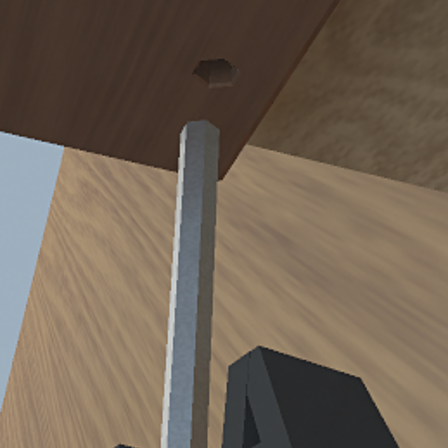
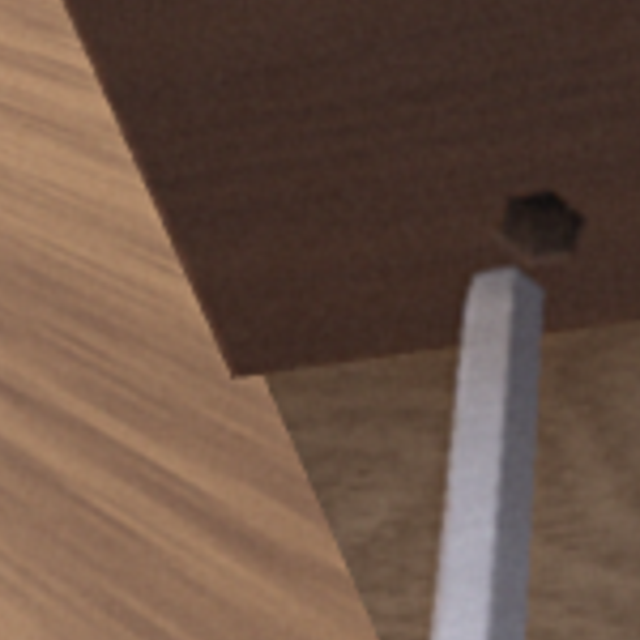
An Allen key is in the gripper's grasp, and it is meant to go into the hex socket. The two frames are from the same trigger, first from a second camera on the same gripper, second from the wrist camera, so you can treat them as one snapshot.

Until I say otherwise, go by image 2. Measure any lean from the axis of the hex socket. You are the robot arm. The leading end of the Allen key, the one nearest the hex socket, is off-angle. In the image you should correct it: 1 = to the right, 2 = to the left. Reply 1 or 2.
1

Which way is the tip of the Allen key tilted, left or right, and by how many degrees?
Left, 3 degrees

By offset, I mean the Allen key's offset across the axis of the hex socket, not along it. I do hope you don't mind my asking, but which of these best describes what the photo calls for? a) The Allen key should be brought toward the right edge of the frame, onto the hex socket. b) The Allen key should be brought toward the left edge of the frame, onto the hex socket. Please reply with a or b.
a

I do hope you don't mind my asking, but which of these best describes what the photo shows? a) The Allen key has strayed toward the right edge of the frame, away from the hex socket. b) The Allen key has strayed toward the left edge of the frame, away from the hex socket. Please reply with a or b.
b

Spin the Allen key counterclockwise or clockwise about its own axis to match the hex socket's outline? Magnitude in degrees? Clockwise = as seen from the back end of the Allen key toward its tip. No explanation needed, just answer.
Clockwise, 1°

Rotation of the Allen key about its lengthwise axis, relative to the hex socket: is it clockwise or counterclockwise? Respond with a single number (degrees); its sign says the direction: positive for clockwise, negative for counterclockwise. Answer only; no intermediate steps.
-1

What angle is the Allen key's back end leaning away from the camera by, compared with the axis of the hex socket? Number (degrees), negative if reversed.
-1
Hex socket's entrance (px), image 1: x=216, y=73
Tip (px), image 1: x=200, y=129
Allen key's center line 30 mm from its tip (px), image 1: x=187, y=378
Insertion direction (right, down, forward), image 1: [0.06, -0.84, 0.55]
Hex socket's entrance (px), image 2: x=540, y=228
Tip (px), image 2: x=504, y=295
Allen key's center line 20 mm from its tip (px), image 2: x=484, y=556
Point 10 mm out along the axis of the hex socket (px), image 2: x=522, y=336
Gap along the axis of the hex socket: 7.5 mm
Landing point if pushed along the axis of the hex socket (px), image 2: x=518, y=216
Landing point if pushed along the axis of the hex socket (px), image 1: x=204, y=76

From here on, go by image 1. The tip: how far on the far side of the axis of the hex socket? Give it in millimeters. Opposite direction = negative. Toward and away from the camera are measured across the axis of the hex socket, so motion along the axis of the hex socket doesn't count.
0.7

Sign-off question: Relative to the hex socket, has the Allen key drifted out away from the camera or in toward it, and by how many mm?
Out away from the camera, 0.7 mm

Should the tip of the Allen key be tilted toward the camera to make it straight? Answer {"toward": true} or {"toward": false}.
{"toward": true}

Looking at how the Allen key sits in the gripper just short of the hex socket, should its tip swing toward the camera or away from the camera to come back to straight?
Its tip should swing 3° toward the camera.

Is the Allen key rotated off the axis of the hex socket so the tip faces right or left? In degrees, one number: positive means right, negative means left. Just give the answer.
-1
